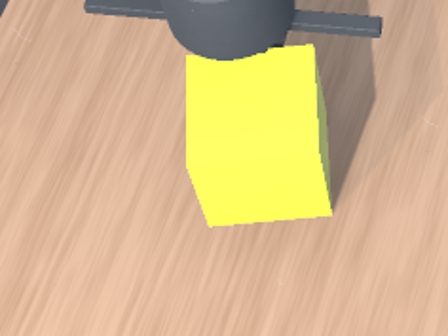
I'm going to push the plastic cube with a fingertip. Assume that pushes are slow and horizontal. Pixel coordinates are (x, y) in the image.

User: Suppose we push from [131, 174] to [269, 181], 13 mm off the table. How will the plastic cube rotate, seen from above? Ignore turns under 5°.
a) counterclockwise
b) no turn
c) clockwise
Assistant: a
